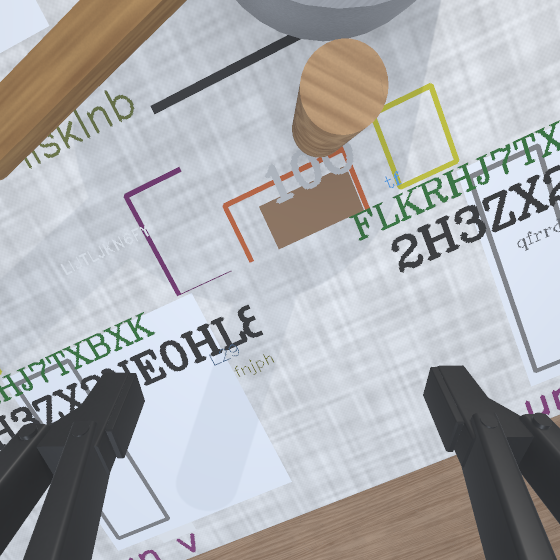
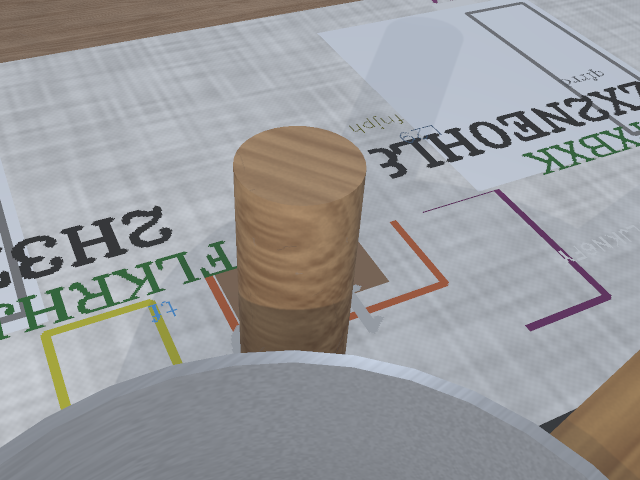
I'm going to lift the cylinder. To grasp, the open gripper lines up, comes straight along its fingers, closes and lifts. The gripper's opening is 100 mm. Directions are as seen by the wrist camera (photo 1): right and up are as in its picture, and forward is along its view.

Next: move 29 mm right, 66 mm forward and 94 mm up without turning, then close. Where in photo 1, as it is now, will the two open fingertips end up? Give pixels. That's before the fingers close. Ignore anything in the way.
[241, 172] and [431, 168]

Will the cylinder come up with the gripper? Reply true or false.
false

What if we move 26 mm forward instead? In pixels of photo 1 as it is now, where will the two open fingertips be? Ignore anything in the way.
[164, 369] and [402, 364]

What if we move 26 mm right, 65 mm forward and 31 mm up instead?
[237, 292] and [428, 288]

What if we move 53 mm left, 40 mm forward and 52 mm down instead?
[58, 475] and [277, 471]

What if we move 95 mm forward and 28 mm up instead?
[199, 295] and [365, 292]

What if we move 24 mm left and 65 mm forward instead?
[141, 351] and [332, 347]

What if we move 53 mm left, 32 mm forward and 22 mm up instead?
[46, 316] and [275, 311]

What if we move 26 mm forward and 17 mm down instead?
[164, 409] and [402, 404]

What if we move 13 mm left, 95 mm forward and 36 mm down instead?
[176, 402] and [342, 398]
